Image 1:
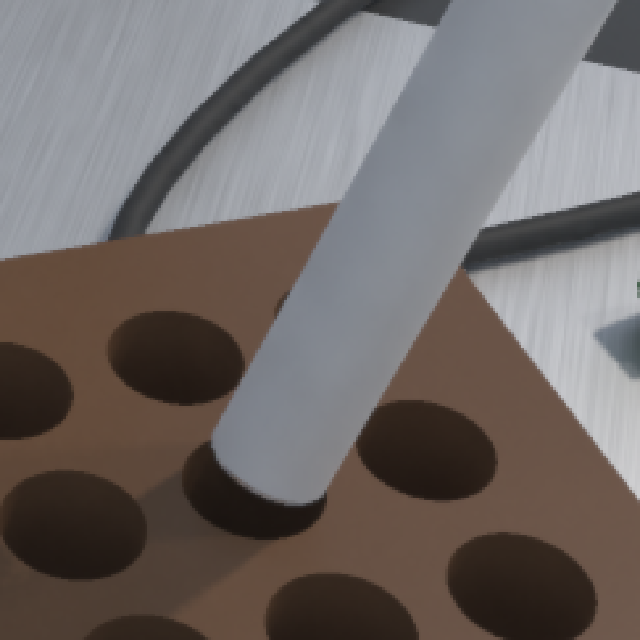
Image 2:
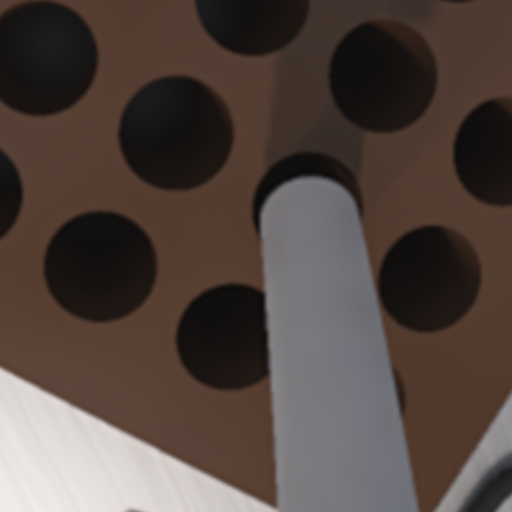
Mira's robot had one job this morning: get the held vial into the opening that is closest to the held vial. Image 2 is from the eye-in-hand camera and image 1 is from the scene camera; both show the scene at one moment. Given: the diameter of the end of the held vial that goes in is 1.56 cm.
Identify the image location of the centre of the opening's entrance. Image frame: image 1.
(254, 485)

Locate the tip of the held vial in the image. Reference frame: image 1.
(264, 468)

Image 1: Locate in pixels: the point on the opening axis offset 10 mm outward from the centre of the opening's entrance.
(268, 429)

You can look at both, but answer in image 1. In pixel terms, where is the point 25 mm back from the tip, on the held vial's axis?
(358, 306)

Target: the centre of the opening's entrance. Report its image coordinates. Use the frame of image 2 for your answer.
(308, 208)

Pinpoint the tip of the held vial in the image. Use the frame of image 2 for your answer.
(309, 217)

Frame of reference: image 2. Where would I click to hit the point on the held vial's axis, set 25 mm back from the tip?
(321, 306)

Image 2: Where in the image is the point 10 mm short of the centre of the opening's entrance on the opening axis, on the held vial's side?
(320, 219)

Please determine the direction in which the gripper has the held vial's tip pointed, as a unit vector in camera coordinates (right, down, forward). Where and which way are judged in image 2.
[0.10, -0.51, 0.85]

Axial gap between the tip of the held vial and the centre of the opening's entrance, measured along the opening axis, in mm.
2.6 mm

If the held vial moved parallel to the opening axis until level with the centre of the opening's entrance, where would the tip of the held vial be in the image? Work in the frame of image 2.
(305, 214)

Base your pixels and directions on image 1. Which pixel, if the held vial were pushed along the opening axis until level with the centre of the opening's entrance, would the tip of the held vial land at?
(261, 483)

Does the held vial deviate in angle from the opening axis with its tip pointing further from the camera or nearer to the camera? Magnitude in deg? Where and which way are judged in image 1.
nearer, 16°

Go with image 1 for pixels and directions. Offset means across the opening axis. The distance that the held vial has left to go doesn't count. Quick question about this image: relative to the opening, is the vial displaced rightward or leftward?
It's displaced rightward.

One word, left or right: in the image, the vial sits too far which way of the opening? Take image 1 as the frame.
right

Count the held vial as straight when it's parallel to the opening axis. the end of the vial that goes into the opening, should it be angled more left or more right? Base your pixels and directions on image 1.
right

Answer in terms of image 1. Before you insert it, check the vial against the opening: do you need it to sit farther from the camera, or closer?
Closer

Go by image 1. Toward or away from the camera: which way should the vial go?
Toward the camera

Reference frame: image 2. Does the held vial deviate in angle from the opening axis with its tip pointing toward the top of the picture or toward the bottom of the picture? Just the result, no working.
up

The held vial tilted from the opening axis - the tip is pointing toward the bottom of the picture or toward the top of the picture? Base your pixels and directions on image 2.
up
